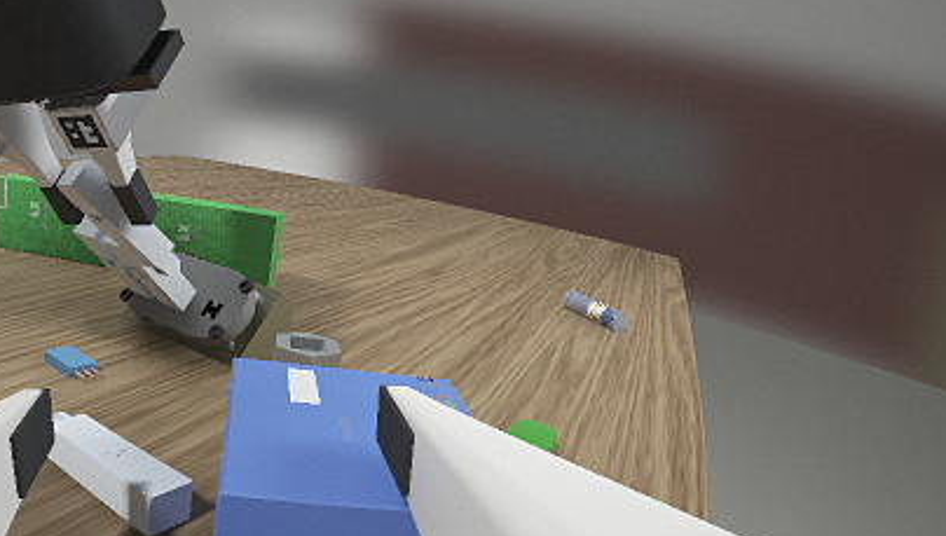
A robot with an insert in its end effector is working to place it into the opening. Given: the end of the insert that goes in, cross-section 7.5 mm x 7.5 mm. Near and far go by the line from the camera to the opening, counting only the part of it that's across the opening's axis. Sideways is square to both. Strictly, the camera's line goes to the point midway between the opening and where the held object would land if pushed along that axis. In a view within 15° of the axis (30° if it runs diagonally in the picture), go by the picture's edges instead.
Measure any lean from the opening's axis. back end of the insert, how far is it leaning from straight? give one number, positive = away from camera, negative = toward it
+13°

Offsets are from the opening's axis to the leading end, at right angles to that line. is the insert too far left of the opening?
yes

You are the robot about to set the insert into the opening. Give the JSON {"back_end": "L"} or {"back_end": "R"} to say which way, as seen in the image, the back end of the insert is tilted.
{"back_end": "L"}

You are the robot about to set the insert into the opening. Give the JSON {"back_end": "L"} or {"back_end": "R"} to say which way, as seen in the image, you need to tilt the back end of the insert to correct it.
{"back_end": "R"}

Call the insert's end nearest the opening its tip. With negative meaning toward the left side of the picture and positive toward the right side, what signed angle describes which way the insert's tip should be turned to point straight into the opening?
-4°
